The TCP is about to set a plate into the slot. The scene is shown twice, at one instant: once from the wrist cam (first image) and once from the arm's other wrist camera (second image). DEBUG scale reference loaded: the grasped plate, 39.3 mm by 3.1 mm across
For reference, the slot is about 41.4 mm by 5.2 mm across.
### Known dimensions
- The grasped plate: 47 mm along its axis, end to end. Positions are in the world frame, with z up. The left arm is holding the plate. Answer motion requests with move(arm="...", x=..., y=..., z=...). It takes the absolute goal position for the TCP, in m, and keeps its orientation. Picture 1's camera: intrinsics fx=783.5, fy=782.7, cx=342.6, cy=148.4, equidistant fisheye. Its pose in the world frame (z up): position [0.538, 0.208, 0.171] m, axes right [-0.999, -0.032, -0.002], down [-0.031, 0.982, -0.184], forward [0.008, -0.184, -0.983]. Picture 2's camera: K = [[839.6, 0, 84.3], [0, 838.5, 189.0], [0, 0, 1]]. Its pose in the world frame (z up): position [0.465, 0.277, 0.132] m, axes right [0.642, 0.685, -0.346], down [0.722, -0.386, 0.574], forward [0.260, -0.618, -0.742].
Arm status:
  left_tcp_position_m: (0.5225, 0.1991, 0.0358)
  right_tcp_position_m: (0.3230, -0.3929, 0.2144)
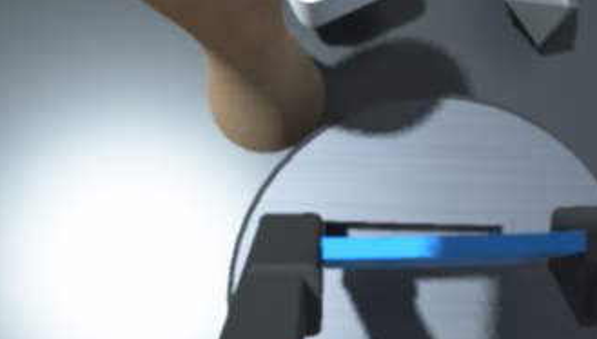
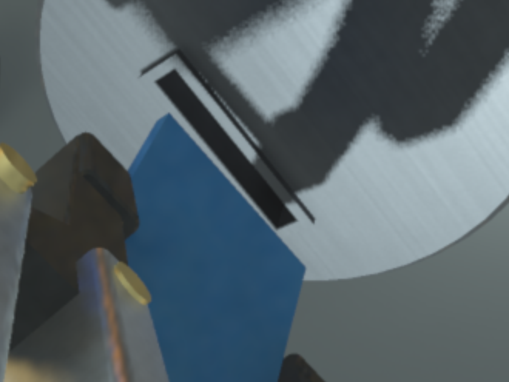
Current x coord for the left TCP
0.5225 m

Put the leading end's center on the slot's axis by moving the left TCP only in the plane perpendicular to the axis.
move(arm="left", x=0.5224, y=0.1926, z=0.0358)
